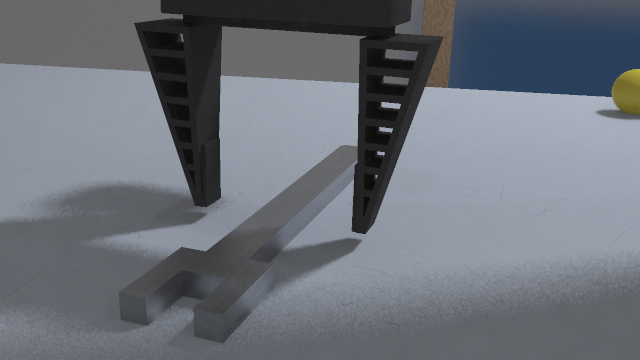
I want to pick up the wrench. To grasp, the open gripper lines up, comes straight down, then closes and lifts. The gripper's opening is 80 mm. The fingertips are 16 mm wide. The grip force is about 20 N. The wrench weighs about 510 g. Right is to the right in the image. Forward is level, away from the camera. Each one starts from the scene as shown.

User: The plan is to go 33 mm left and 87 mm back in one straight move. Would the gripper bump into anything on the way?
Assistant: No.

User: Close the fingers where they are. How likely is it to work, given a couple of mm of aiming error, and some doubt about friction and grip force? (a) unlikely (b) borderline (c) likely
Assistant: c

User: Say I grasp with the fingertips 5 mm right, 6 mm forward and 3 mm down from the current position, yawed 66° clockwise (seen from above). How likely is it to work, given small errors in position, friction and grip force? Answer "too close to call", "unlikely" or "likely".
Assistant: unlikely

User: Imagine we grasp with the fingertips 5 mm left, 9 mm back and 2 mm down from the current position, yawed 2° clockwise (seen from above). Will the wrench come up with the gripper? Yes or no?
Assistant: Yes

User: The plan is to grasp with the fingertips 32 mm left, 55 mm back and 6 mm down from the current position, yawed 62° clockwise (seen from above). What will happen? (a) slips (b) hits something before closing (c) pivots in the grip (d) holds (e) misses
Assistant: b

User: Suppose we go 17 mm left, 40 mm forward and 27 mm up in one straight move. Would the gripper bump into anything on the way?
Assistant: No.

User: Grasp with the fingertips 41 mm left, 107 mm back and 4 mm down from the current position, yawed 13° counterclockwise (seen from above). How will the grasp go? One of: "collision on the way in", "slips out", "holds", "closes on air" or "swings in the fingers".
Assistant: swings in the fingers

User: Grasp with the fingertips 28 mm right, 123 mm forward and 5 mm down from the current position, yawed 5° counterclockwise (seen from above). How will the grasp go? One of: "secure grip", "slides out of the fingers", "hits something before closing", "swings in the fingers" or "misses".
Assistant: swings in the fingers
